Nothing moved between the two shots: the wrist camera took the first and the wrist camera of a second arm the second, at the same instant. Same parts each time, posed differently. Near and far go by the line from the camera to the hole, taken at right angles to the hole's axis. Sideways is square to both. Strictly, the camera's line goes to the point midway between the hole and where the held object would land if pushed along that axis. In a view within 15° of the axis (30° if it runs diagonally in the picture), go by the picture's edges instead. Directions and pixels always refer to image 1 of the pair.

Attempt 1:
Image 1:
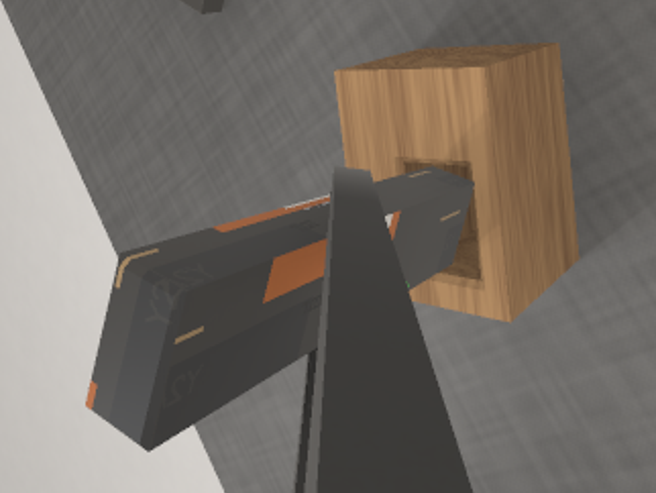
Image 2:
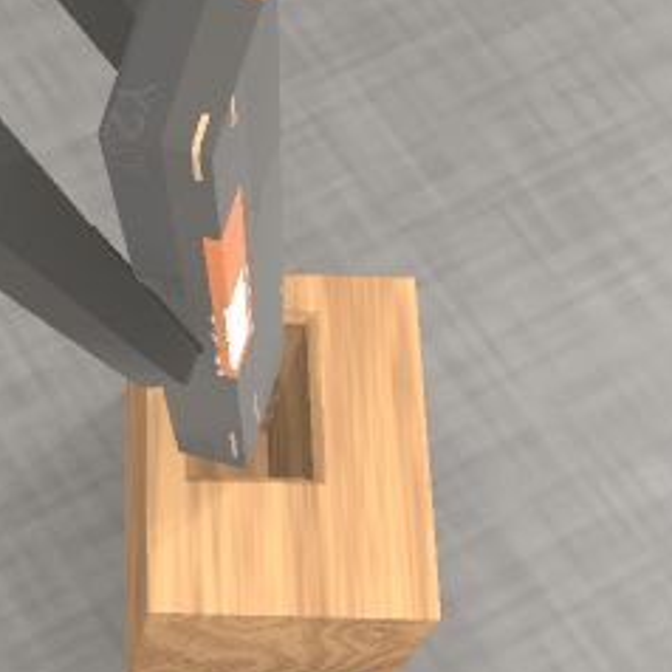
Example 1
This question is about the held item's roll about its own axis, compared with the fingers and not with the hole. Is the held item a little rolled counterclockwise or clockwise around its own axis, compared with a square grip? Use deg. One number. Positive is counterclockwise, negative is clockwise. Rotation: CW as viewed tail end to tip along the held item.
-1

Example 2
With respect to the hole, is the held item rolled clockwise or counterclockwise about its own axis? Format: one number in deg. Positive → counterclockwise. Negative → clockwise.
-18

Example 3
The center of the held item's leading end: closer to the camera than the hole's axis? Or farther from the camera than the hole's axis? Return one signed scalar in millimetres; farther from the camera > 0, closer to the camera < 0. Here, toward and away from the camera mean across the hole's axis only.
-4.3

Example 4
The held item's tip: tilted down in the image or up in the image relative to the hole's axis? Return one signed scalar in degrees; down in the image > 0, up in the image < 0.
3

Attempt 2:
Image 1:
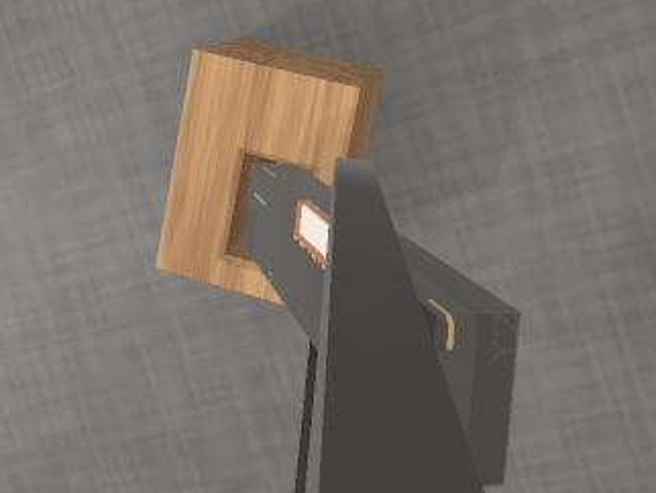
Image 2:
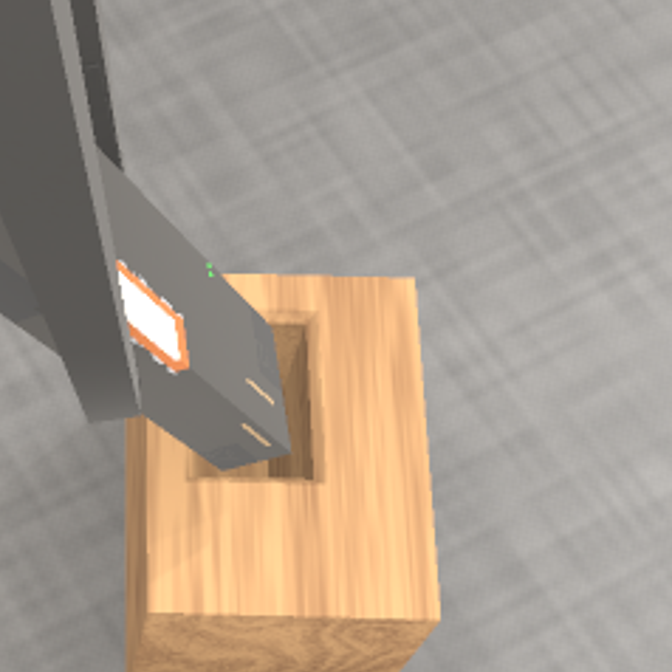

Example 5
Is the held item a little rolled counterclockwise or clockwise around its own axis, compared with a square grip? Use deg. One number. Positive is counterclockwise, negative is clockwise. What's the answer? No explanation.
-2

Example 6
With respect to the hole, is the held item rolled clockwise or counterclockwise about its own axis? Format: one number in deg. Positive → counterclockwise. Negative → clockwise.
6

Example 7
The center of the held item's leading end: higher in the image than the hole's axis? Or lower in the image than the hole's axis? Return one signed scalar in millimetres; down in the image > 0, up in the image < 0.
-5.1

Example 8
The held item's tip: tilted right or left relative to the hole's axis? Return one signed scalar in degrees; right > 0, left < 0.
-30
